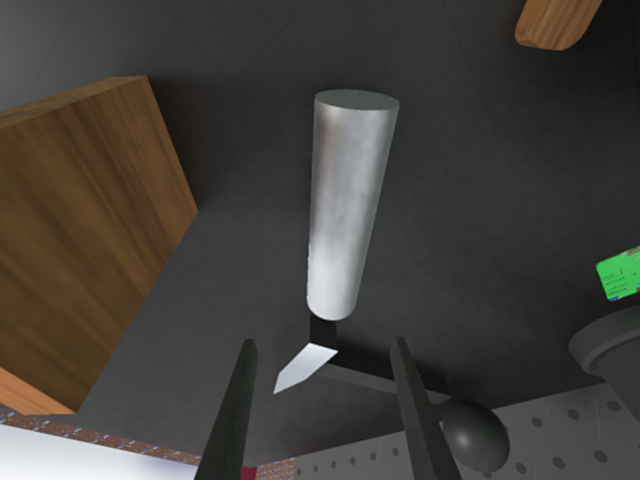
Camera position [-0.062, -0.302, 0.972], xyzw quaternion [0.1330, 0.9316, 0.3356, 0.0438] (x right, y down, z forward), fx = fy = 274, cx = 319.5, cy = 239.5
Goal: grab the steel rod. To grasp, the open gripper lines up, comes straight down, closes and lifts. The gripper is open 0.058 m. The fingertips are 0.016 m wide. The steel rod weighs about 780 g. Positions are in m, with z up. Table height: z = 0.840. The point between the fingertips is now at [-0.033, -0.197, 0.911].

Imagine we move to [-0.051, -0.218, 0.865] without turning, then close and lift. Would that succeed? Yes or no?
No

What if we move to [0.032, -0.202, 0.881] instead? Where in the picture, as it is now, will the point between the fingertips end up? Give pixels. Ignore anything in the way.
[202, 308]

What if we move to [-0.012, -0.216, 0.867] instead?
[272, 254]
